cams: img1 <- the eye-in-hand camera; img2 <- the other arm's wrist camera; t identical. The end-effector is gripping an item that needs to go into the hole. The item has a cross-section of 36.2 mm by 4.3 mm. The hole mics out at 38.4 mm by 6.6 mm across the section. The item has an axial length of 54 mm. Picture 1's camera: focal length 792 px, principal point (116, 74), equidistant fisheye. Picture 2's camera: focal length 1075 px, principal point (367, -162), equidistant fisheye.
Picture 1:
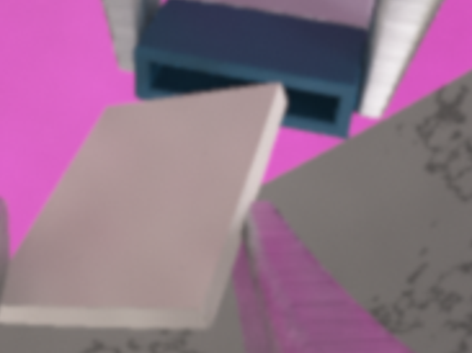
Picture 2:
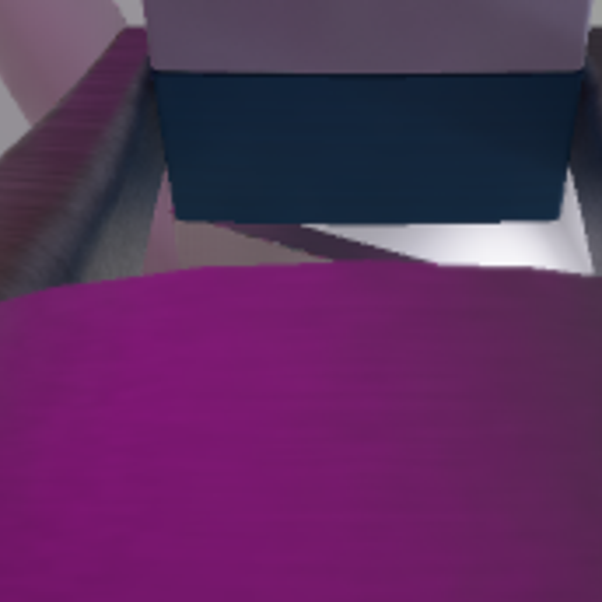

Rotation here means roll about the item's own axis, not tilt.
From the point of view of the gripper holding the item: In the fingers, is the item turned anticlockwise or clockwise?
Anticlockwise
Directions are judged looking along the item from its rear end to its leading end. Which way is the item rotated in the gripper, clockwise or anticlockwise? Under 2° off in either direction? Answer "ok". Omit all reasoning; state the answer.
Anticlockwise
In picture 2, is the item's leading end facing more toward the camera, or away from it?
Toward
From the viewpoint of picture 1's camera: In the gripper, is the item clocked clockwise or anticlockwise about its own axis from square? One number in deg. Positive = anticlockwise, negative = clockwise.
23
